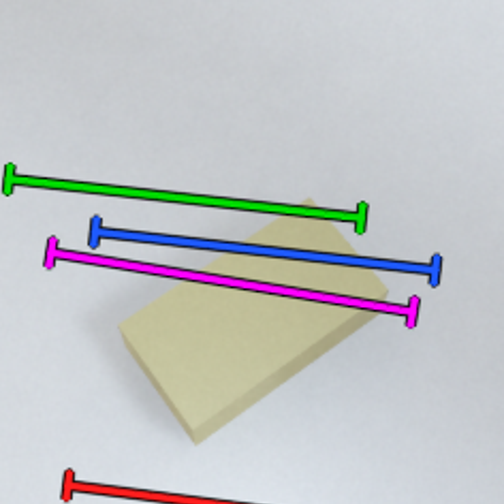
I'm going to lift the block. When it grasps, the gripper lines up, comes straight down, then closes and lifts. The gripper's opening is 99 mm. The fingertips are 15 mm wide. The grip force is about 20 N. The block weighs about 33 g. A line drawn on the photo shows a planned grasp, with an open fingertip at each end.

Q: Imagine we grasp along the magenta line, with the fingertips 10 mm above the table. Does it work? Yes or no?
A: Yes
